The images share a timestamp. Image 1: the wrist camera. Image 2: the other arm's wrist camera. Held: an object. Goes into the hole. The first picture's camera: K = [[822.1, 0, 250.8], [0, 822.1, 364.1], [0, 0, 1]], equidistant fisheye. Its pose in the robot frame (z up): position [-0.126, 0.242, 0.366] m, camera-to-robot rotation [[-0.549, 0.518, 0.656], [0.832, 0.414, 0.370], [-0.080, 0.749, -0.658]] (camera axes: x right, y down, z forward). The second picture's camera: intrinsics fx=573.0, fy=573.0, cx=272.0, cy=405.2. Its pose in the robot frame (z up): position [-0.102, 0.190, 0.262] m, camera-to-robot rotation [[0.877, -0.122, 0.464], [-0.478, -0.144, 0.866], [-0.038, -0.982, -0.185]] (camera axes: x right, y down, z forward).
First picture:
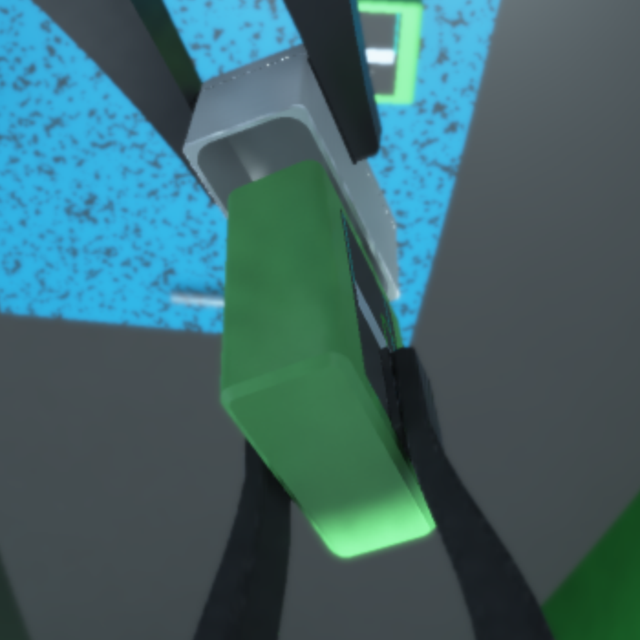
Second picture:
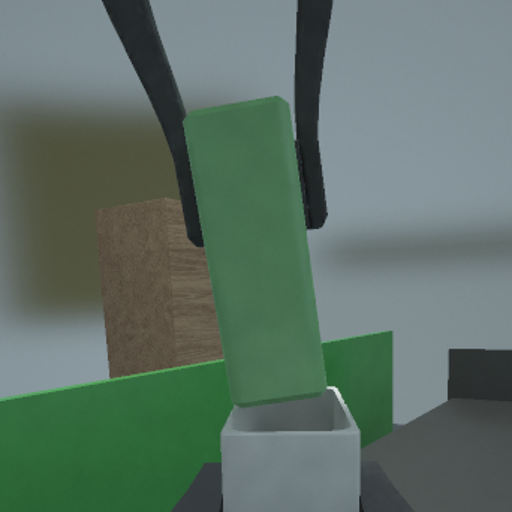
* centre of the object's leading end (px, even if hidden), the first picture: [318, 261]
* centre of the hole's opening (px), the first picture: [298, 227]
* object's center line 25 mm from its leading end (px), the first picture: [327, 345]
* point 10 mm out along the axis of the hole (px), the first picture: [295, 260]
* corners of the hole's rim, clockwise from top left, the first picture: [188, 150], [299, 110], [394, 297], [297, 322]
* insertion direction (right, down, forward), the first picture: [0.10, -0.75, 0.65]
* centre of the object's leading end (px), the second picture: [281, 381]
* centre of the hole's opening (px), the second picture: [289, 405]
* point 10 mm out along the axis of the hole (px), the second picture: [289, 360]
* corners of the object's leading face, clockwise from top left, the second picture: [251, 370], [312, 361], [322, 396], [238, 408]
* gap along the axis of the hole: 4.6 mm
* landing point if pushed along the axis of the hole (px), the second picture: [281, 400]
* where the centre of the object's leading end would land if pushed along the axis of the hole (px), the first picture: [319, 246]
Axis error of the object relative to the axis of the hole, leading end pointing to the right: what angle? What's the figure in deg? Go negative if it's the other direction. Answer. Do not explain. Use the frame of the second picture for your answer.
+8
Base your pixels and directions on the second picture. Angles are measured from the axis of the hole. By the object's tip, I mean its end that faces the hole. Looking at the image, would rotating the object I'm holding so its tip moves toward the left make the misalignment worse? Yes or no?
No
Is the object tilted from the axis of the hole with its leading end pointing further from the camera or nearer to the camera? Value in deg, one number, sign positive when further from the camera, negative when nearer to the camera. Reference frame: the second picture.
+3
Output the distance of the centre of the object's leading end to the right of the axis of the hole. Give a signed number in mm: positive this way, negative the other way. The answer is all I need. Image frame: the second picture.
-1.9
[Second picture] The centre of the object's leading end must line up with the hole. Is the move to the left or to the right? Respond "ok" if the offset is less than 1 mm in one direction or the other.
right
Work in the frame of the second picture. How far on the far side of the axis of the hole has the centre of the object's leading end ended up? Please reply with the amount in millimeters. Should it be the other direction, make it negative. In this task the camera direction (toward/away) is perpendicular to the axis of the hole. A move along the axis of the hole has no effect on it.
+6.2
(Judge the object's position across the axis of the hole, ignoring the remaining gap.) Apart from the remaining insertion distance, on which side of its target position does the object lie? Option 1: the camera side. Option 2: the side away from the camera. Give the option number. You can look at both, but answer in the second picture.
2
